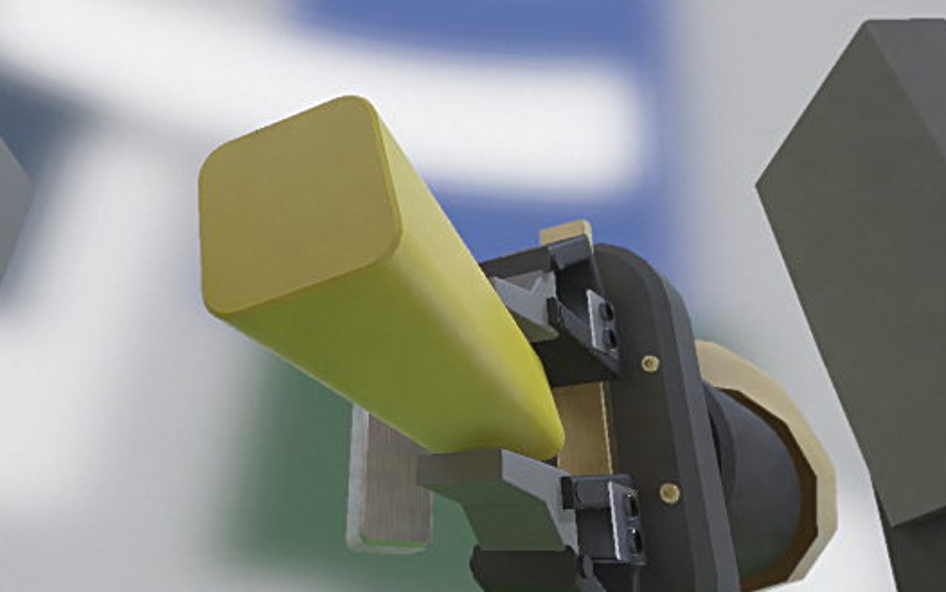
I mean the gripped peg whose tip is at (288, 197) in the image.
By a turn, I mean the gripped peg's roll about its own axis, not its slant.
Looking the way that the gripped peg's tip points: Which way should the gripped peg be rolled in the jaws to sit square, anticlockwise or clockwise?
Anticlockwise

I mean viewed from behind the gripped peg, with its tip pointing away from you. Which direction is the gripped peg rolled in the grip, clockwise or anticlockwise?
Clockwise

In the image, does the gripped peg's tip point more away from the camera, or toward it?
Toward
